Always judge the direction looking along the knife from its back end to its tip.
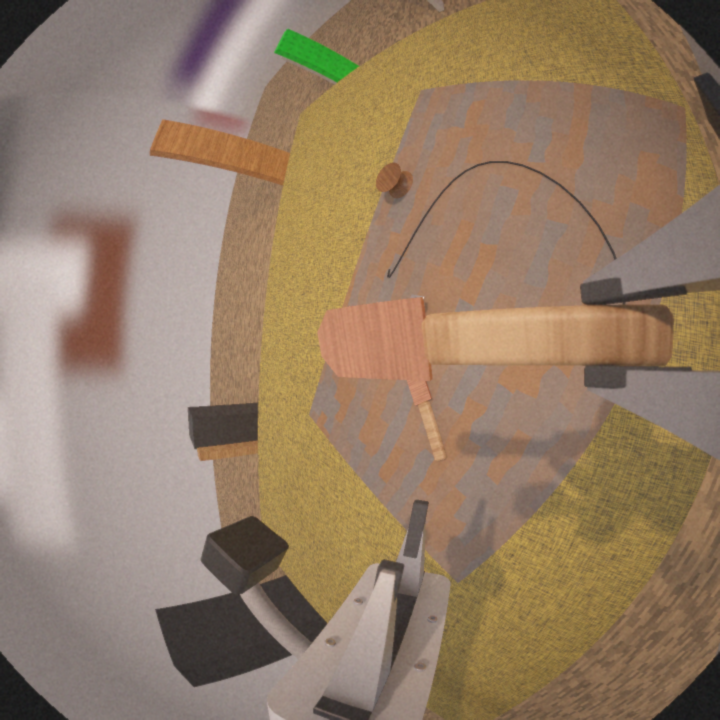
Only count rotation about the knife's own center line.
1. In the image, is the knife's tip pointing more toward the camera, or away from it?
away

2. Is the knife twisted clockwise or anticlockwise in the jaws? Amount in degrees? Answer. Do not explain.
15 degrees anticlockwise
